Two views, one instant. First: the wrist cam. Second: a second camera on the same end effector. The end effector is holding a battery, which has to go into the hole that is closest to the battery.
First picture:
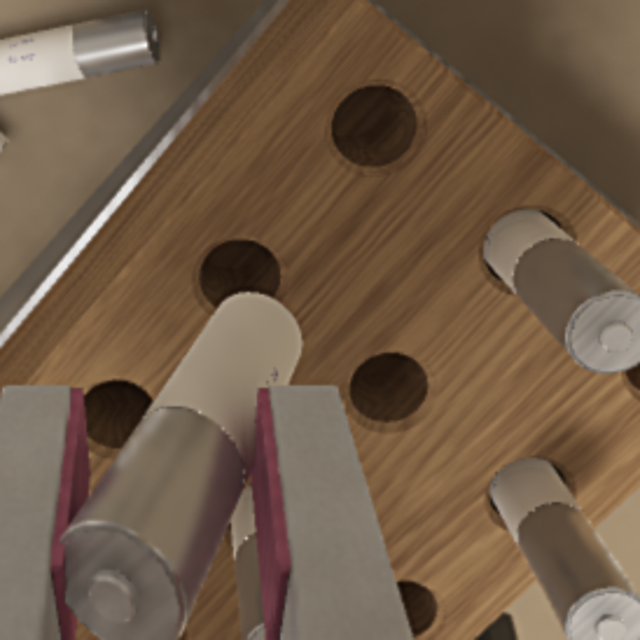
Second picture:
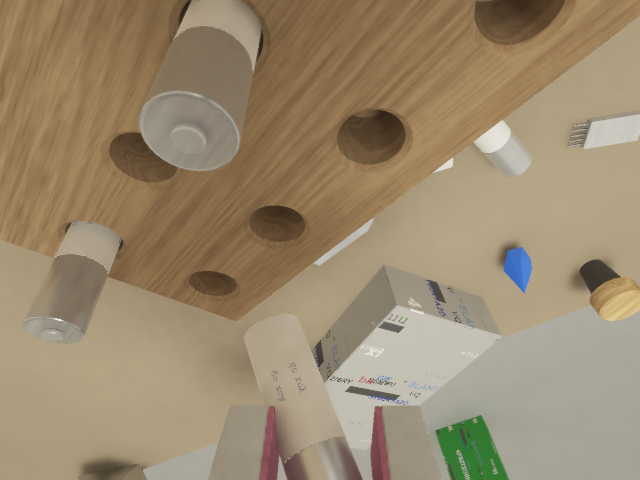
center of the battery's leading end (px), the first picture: (257, 334)
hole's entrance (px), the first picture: (240, 280)
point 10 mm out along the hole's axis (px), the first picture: (245, 307)
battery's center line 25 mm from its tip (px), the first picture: (203, 432)
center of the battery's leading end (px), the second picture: (271, 328)
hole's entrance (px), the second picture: (277, 228)
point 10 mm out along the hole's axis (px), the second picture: (274, 256)
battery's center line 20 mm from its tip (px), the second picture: (298, 404)
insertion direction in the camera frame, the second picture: [0.00, -0.76, 0.64]
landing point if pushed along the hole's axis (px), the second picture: (279, 241)
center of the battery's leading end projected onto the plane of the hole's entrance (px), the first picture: (240, 253)
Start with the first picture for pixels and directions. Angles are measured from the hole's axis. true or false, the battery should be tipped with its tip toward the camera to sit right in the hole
true
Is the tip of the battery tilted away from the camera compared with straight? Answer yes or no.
yes
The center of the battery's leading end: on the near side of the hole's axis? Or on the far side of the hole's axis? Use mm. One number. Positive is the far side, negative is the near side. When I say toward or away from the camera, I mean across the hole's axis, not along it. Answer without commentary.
-6
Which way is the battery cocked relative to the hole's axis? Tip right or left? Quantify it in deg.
21 deg right
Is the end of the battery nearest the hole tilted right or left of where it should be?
right
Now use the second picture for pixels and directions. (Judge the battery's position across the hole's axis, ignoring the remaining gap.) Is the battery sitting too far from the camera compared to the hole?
Yes
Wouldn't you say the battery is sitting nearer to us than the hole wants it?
No
